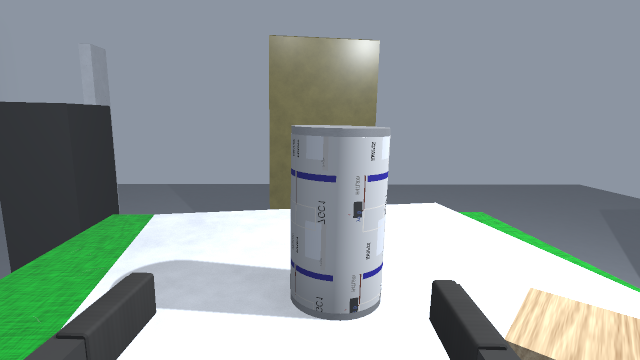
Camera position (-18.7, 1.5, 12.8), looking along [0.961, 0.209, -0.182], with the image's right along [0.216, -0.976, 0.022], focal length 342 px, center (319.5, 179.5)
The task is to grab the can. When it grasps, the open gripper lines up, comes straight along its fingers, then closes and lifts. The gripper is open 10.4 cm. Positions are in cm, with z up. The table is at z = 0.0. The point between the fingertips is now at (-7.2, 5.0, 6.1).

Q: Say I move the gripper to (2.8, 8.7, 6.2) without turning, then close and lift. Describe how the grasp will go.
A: A finger hits the can on the way in.
